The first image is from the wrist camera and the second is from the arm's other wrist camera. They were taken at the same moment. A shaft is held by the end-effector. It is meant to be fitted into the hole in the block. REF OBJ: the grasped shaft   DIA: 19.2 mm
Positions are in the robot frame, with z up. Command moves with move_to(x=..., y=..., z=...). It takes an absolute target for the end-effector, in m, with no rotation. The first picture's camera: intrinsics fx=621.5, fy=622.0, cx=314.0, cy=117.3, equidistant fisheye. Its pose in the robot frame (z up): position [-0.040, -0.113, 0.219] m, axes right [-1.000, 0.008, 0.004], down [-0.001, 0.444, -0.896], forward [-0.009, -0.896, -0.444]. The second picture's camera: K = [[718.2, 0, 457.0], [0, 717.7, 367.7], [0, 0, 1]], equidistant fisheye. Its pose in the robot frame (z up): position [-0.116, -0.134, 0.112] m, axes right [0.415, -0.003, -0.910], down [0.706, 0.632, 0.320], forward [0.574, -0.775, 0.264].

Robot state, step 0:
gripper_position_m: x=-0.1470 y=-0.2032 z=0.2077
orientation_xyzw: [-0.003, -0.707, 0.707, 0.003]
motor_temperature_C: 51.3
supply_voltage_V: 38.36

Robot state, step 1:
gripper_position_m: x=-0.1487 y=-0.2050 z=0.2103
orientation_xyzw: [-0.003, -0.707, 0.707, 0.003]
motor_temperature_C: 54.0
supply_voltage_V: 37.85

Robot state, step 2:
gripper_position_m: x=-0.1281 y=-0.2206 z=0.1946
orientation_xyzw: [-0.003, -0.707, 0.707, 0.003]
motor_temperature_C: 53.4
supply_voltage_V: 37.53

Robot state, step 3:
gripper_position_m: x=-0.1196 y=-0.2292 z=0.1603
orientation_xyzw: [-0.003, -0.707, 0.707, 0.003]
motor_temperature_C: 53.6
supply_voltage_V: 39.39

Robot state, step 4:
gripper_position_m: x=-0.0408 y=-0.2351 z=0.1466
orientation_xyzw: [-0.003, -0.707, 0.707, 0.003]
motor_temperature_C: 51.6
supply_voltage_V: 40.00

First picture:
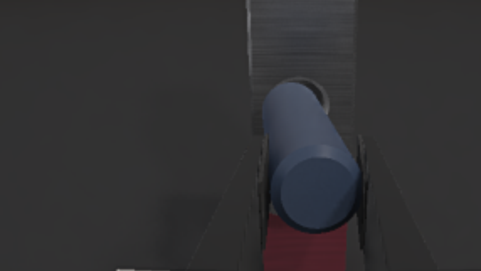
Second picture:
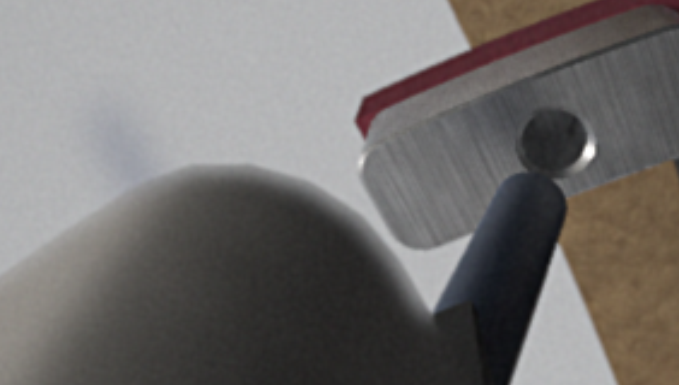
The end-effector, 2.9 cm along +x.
move_to(x=-0.0118, y=-0.2351, z=0.1466)
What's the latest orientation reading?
[-0.003, -0.707, 0.707, 0.003]
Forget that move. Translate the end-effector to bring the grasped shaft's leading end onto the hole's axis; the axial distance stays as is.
move_to(x=-0.0430, y=-0.2351, z=0.1360)
